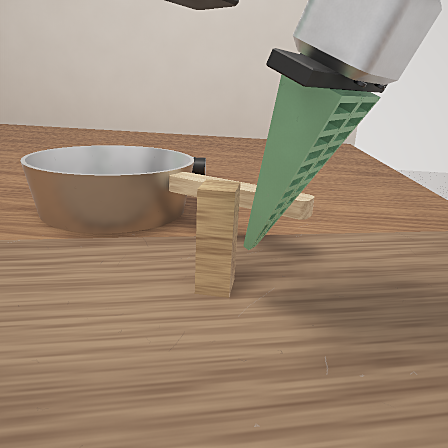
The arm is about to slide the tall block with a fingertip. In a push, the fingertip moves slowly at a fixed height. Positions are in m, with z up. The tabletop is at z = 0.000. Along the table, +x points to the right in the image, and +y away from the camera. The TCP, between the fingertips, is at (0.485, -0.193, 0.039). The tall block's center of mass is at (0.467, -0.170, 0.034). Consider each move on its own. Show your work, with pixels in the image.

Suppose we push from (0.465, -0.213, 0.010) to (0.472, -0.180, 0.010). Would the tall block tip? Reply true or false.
Center of mass: (217, 238)
Path: (212, 307) to (224, 279)
The push is 0.010 m up, and the edge of the base is 0.014 m past the center of mass.
Tipping takes table friction over about 1.4, and most tables have less.
Answer: false

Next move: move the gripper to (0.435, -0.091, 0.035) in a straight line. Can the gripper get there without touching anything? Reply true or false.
Path of the gripper's tip: (249, 245) to (180, 198)
Height above the table: 0.039 m to 0.035 m
After 0.013 m, a finger hits the tall block at (232, 238).
Answer: false

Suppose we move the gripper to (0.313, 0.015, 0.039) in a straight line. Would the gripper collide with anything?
Path of the gripper's tip: (249, 245) to (77, 163)
Height above the table: 0.039 m to 0.039 m
After 0.012 m, a finger hits the tall block at (232, 238).
Answer: Yes.
